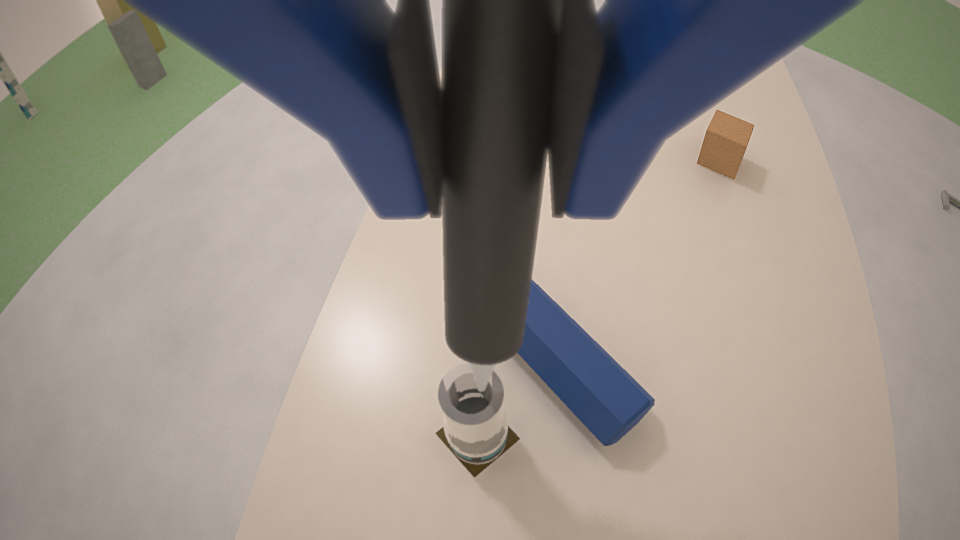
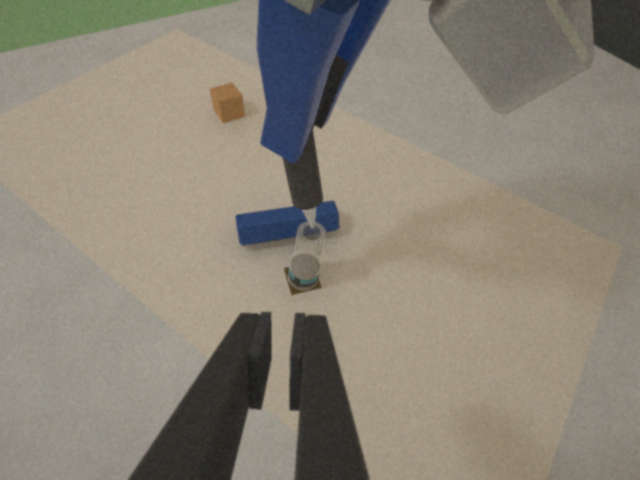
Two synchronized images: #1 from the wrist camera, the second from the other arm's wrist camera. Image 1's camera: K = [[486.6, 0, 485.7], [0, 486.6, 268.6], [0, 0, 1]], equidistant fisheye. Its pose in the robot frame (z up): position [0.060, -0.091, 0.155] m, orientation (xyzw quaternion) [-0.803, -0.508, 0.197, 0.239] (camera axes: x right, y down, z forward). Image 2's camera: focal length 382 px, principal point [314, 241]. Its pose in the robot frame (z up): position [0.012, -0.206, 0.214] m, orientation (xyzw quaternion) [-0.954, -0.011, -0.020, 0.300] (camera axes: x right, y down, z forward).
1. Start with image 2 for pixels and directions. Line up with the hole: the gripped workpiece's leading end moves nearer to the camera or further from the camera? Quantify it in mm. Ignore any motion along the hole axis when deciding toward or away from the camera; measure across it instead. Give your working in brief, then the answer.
Image 2: leading end at [312, 227], hole at [311, 232]
Image 1: leading end at [481, 388], hole at [470, 393]
Let g be the gap along the axis, d the offset away from image 2's camera, and s the offset to the right in image 2
s ≈ 0.0 mm
In image 2 it looks 2.9 mm out along the axis: 0.62 g + 0.79 d = 2.9
In image 1 it looks 2.6 mm across the axis (right is positive): 0.99 d + 0.12 s = 2.6
Solving: g = 1.3 mm, d = 2.6 mm
Final answer: nearer, 2.6 mm

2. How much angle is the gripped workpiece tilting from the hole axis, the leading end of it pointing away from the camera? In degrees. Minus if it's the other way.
-8

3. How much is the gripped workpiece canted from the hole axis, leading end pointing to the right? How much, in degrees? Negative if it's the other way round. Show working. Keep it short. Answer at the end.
Leading end at [312, 227]
30 mm back along its center line: [304, 181]
If it were straight, that would be at [320, 188]
The difference has a component of 17.6 px to the left
At about 2.08 px/mm, that's 17.6 / 2.08 = 8.5 mm
Its back end leans asin(8.5 / 30) = 16° that way, so its leading end points to the right
Final answer: 16
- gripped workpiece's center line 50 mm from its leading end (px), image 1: [491, 205]
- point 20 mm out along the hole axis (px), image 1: [466, 362]
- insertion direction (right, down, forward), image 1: [0.02, 0.53, 0.85]
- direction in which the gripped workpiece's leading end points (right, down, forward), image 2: [0.14, 0.72, 0.68]
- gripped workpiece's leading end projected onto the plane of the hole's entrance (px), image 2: [312, 228]
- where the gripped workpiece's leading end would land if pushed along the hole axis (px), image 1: [481, 390]

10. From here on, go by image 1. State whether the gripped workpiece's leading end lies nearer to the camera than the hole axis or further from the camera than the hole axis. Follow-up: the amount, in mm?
further, 0.4 mm
